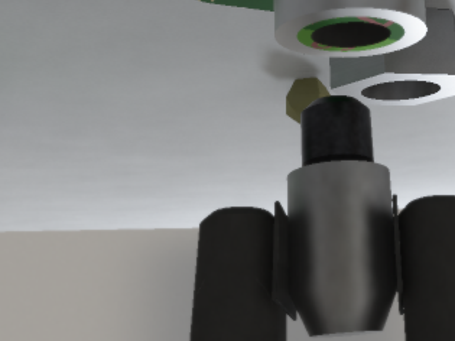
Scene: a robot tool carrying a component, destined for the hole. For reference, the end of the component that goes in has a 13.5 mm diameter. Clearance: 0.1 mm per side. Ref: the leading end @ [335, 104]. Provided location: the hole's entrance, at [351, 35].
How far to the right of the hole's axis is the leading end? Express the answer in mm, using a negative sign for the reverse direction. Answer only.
-3
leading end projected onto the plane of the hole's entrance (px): [333, 68]
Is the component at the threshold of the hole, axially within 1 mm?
no
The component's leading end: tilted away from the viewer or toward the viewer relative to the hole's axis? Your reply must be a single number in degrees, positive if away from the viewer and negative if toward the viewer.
7
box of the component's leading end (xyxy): [310, 95, 359, 112]
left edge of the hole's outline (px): [310, 36]
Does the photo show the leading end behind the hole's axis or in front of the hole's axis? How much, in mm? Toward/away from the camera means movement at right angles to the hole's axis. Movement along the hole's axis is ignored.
behind, 20 mm
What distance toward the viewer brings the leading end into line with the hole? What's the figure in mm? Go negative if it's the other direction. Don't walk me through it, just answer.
20
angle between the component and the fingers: 5 deg
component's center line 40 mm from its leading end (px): [346, 326]
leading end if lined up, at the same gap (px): [352, 76]
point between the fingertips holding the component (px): [341, 216]
